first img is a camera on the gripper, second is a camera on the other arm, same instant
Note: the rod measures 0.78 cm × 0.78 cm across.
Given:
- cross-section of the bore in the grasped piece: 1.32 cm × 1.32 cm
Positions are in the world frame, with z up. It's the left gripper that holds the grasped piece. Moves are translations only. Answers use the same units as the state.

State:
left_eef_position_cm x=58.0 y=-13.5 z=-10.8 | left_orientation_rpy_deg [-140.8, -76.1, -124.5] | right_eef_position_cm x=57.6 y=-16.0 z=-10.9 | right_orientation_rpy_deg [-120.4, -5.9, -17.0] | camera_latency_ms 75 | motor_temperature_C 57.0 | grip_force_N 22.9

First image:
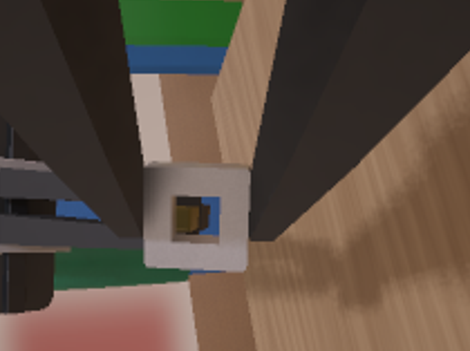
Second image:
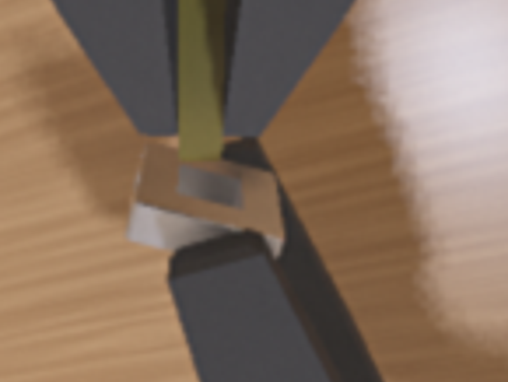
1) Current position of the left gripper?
x=58.0 y=-13.5 z=-10.8
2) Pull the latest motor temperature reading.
57.0 C
